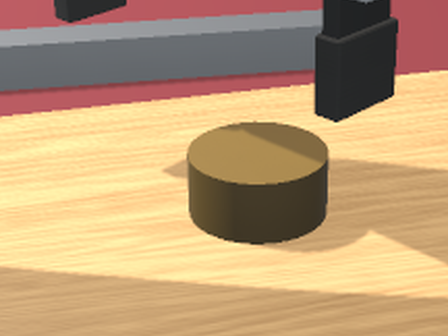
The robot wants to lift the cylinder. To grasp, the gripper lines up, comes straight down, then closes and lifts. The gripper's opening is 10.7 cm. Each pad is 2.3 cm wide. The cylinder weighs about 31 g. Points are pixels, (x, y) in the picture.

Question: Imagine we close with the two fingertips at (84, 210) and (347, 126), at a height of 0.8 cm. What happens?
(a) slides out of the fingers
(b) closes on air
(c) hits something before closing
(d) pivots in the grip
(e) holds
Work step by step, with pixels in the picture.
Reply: Way in: clear.
The fingers overlap it by 1.3 cm from their tips.
Width at the pads: 4.2 cm
Once gripped, the pads press on it about 20° from head-on.
Weight: about 31 g
Center of mass: (257, 180), 1.6 cm horizontally from the middle of where it's gripped
The pads can hold that.
Answer: e
